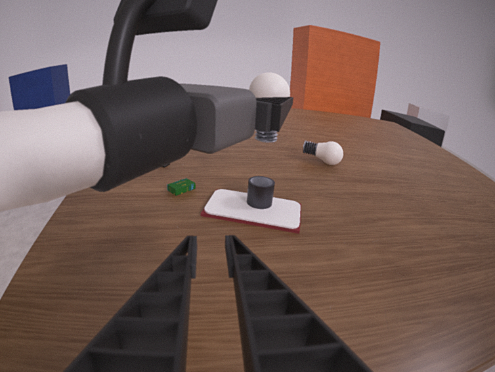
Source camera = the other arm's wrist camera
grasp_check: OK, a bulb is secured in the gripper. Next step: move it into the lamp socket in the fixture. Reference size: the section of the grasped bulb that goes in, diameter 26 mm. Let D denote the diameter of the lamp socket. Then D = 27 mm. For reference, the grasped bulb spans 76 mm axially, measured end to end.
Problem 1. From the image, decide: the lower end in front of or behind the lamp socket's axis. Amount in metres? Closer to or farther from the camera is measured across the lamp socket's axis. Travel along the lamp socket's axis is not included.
Unclear from this view: probably between 0.0060 m in front and 0.0070 m behind. I'd look again from closer, or from another side.

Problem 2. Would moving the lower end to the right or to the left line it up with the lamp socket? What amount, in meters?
0.0001 m left

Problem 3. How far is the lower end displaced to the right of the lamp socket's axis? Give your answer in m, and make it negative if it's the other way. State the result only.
0.0001

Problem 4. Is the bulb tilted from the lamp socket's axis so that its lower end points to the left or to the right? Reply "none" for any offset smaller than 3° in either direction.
none

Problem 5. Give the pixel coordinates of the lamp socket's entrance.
[261, 181]

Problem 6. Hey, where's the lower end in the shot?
[265, 139]

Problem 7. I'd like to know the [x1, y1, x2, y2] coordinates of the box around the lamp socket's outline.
[250, 176, 272, 186]

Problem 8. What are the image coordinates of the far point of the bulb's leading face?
[266, 137]

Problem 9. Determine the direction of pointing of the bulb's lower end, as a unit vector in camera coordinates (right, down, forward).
[0.00, 0.82, 0.57]

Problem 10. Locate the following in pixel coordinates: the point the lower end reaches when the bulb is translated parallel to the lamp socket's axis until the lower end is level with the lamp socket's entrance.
[261, 181]

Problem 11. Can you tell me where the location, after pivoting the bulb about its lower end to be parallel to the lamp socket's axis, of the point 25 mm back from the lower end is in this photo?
[267, 118]
